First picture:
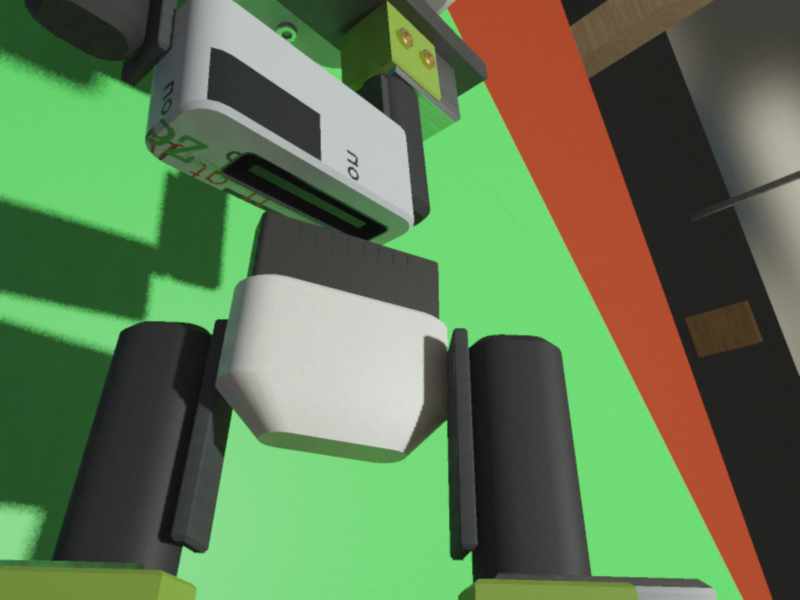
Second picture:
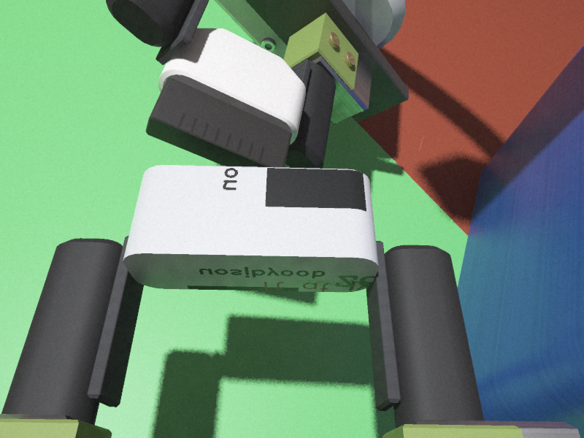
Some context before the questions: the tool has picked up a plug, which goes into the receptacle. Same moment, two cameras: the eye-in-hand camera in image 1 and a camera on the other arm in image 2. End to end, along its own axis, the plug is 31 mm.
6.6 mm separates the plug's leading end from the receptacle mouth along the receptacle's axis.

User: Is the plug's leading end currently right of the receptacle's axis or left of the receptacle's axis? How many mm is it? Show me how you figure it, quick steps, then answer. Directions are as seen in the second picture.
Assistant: Leading end at (215, 154), receptacle at (241, 188)
Gap along the axis ≈ 6.6 mm
Pushed straight in, it lands at (212, 180)
Its miss has a component of 29.7 px left
Scale that way ≈ 5.13 px/mm
Offset = 29.7 / 5.13 = 5.8 mm
Final answer: 5.8 mm left
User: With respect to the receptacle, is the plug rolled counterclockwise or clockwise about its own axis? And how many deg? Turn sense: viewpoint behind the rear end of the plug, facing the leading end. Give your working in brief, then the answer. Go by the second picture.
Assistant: Across its leading end, its midline runs from (146, 125) to (278, 180)
Matched to the receptacle, that would run from (148, 144) to (284, 164)
So it's rolled about 24° counterclockwise
Final answer: 24° counterclockwise
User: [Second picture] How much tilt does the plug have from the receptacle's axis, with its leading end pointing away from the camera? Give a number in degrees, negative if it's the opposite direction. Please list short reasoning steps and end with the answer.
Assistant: Leading end at (215, 154)
30 mm back along its center line: (247, 57)
If it were straight, that would be at (228, 56)
The difference has a component of 3.4 px closer to the camera
At about 3.48 px/mm, that's 3.4 / 3.48 = 1.0 mm
Its rear end leans asin(1.0 / 30) = 2° that way, so its leading end points farther from the camera
Final answer: 2
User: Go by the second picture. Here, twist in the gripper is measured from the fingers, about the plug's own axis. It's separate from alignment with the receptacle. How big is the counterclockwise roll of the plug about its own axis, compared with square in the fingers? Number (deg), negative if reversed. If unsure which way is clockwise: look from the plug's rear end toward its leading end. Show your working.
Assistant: Across its leading end, its midline runs from (146, 125) to (278, 180)
Square in the fingers, that would run from (157, 110) to (264, 190)
So it's rolled about 23° clockwise
Final answer: -23
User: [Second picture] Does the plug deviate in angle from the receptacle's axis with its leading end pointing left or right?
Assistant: Left
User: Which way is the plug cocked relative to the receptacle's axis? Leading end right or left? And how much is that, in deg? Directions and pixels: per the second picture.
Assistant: 9° left
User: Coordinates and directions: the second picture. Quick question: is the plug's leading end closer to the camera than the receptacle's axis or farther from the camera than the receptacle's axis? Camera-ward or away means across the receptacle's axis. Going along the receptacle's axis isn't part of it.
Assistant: Closer
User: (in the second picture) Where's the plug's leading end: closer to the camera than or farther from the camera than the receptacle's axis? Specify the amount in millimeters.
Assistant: 1.6 mm closer
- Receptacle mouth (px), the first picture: (312, 203)
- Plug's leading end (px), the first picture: (350, 247)
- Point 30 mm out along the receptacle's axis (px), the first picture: (314, 394)
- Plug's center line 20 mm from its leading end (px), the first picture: (340, 366)
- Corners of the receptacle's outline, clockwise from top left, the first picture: (218, 172), (247, 151), (389, 229), (361, 243)
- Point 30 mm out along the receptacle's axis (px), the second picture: (250, 84)
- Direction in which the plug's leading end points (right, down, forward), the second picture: [-0.16, 0.84, -0.51]
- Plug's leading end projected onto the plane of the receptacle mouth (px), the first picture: (348, 210)
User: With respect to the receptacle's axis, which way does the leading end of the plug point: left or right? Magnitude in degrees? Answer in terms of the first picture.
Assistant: 6° right
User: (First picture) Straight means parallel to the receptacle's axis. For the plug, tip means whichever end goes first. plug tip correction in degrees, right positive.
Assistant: -6
